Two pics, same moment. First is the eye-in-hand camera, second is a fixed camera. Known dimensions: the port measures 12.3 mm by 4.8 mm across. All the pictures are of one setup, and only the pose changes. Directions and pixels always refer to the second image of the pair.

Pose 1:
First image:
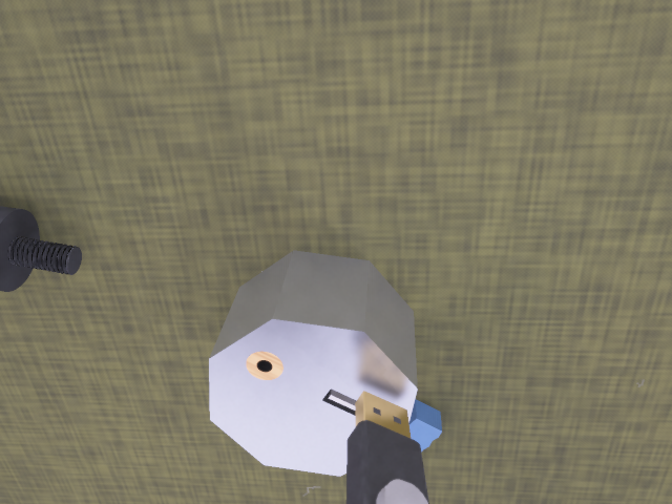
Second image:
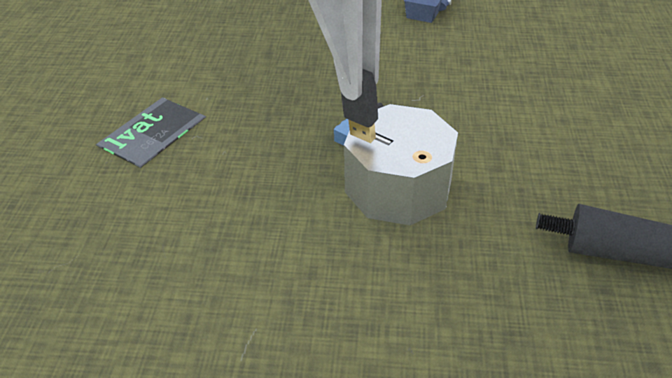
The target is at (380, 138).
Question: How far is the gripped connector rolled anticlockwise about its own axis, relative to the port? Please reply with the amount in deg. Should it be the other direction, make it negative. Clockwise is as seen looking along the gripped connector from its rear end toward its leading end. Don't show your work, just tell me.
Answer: 1.5
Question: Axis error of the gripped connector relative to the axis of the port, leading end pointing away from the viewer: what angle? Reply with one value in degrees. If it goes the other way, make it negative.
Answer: 6.2
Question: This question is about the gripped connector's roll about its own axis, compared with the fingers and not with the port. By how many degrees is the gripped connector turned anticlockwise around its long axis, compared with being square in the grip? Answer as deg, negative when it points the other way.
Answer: 3.7
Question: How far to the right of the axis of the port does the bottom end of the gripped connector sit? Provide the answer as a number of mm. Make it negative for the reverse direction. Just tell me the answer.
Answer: -8.4
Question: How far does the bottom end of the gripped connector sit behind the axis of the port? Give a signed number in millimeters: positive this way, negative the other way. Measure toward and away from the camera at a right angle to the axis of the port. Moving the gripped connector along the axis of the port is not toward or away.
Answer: -2.6
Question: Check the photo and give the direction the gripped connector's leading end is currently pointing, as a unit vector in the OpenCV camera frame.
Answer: [0.10, 0.64, 0.76]

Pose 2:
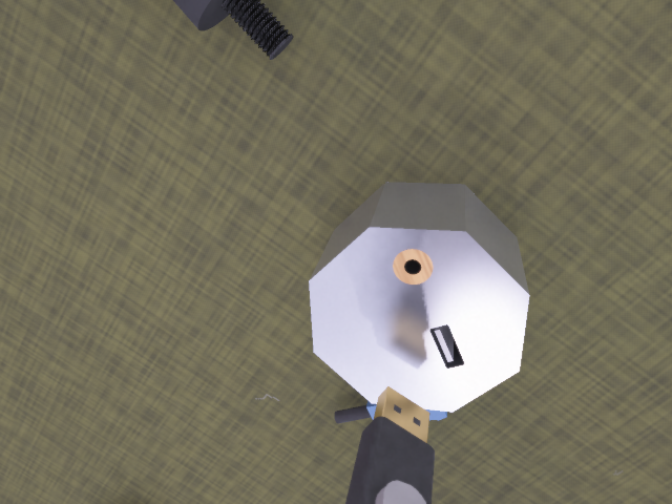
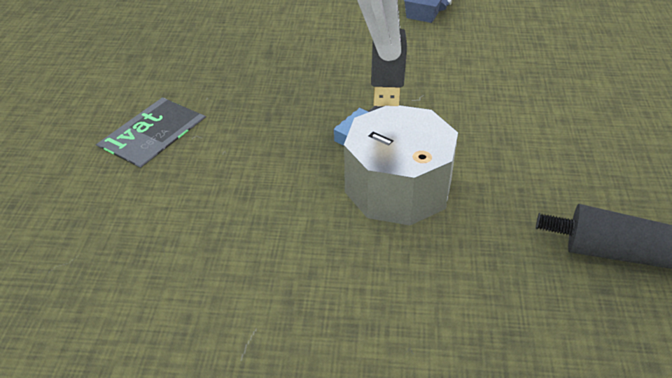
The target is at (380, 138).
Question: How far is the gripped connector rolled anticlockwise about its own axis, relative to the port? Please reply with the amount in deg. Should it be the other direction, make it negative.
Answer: 34.0
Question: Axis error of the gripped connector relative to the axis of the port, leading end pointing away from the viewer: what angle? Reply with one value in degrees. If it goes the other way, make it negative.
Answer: 0.1
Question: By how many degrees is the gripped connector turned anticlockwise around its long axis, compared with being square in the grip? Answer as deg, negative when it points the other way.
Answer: 0.0
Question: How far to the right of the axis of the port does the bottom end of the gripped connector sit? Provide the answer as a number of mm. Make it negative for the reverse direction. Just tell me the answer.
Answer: 2.0
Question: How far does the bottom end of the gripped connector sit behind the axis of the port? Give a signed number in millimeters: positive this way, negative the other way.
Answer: 13.6
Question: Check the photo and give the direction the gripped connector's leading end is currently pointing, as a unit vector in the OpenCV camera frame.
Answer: [0.00, 0.72, 0.69]
